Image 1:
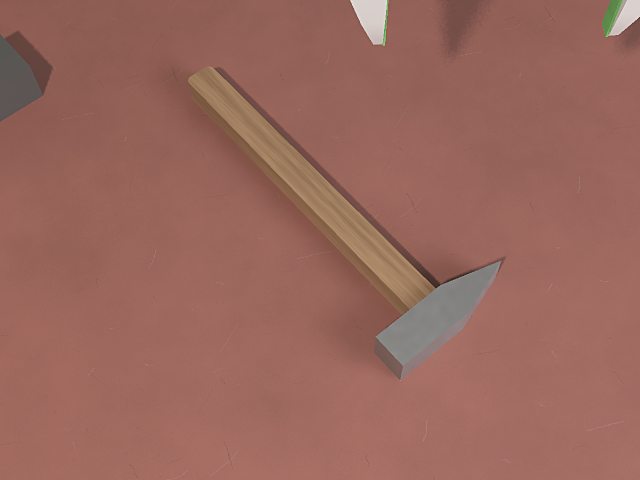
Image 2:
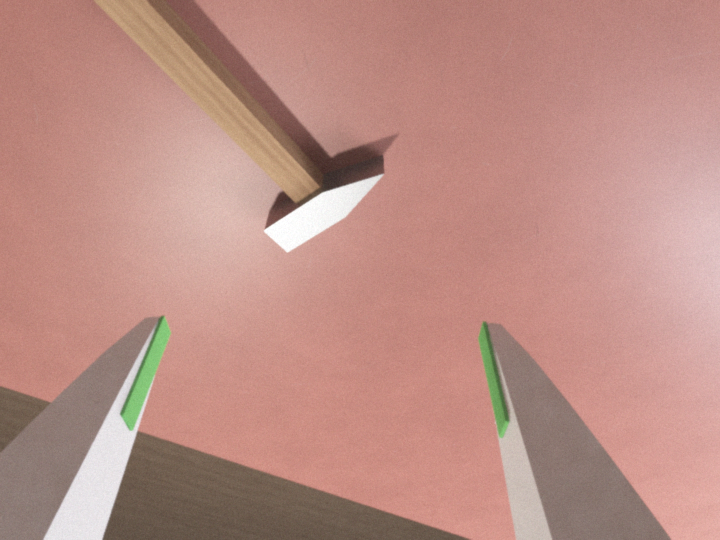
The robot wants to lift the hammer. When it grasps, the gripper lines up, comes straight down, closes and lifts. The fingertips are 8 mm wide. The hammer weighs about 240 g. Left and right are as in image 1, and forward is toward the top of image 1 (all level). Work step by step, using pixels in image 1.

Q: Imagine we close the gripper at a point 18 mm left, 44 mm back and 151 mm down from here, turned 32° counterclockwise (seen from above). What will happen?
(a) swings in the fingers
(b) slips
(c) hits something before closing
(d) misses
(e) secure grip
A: Open fingertips: [353, 337] and [487, 252]
Their height above the table: 7 mm
Way in: clear.
The fingers overlap it by 9 mm from their tips.
Width at the pads: 18 mm
Once gripped, the pads press on it about 5° from head-on.
Weight: about 240 g
Center of mass: [413, 300], 2 mm horizontally from the middle of where it's gripped
The pads can hold that.
Answer: e
